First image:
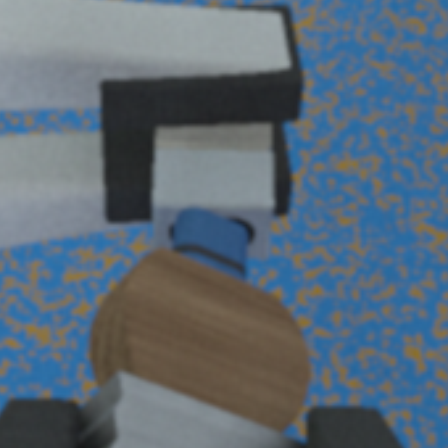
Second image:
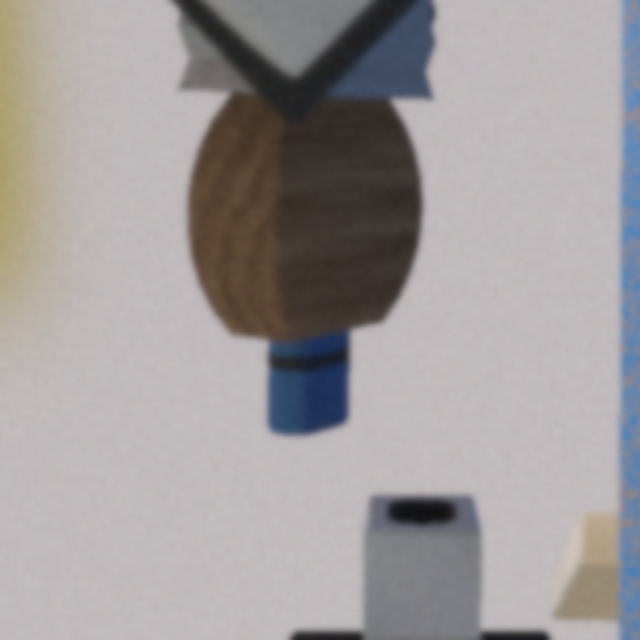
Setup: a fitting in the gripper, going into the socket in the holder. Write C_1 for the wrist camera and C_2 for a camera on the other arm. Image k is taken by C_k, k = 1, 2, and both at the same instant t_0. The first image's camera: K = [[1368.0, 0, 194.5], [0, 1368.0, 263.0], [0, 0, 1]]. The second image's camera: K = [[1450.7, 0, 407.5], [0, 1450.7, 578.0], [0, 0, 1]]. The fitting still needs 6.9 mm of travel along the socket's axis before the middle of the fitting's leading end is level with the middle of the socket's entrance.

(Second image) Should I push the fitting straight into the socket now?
No. Swing the fitting's rear end 2° left and 3° away from the camera, pivoting on its leading end. Turn it 30° counterclockwise, as seen from its rear end. Shift the fitting 9.0 mm right. Then slide it straight in.

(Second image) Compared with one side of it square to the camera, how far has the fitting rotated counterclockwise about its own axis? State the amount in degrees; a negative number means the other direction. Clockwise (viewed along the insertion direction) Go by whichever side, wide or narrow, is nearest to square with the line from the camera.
-33

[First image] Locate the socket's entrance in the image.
[211, 233]

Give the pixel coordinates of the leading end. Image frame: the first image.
[212, 226]

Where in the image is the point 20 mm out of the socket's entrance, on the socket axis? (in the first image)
[210, 377]

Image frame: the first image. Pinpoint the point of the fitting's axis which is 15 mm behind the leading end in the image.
[202, 343]

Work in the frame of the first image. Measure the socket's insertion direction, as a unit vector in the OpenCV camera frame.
[0.02, -0.76, 0.65]

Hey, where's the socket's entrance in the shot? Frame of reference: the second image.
[421, 511]

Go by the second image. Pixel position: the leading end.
[308, 426]

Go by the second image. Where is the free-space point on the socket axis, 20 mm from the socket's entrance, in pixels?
[422, 257]

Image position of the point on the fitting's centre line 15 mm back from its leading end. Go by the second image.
[311, 232]

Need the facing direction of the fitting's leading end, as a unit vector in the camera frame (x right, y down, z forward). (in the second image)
[-0.04, 0.95, 0.31]

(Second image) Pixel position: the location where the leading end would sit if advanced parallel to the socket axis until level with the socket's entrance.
[310, 511]

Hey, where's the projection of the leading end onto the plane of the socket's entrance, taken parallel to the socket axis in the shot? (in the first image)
[212, 178]
